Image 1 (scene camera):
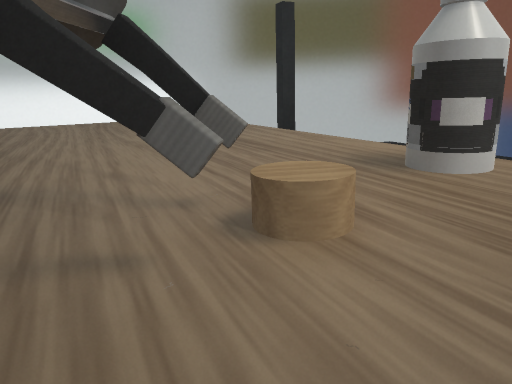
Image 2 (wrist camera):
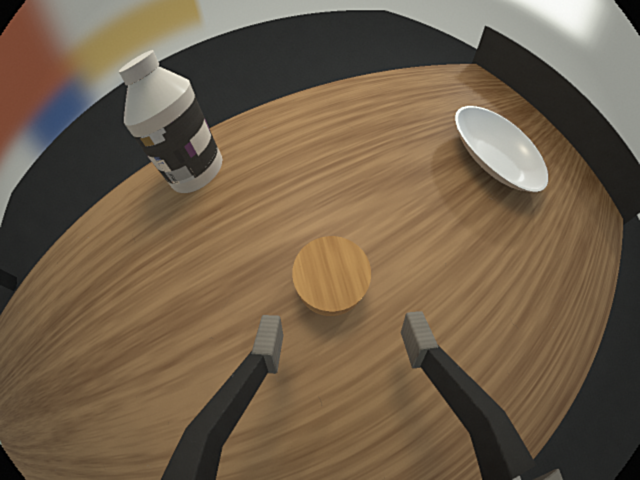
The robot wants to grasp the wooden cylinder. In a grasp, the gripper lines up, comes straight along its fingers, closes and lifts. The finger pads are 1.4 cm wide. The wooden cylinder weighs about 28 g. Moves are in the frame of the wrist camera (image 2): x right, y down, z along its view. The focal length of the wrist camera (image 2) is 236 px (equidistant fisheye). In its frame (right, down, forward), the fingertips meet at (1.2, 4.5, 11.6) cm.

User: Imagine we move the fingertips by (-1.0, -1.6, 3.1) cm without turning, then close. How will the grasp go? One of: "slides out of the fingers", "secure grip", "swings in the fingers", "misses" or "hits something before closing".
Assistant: secure grip
